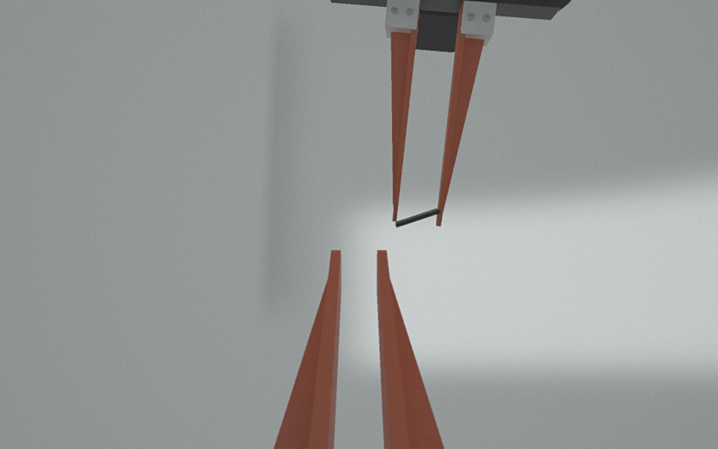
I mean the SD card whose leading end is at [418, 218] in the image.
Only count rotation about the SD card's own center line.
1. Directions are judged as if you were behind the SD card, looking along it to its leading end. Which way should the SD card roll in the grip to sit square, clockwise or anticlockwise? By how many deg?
24.6° anticlockwise

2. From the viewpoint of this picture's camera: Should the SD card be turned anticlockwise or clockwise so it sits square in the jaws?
clockwise

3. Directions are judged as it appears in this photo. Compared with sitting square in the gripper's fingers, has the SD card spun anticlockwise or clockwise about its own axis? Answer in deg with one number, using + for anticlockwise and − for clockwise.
24.6
